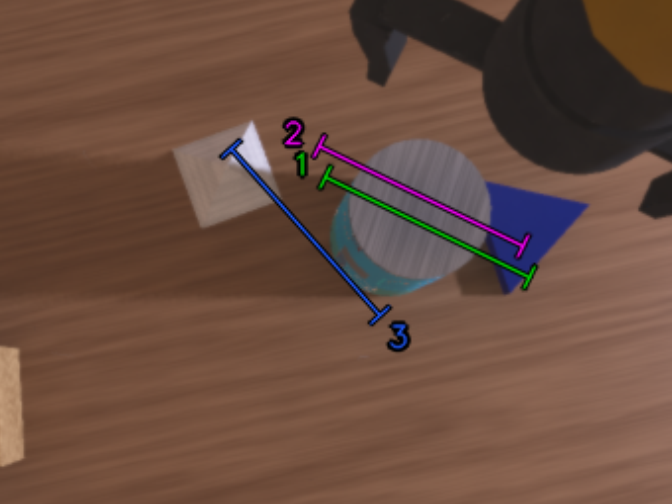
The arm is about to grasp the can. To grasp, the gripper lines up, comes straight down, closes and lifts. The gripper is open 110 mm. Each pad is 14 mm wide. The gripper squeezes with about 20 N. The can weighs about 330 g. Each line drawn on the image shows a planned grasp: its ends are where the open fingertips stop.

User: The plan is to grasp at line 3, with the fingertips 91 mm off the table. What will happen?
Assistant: The fingers miss it, and close on air.
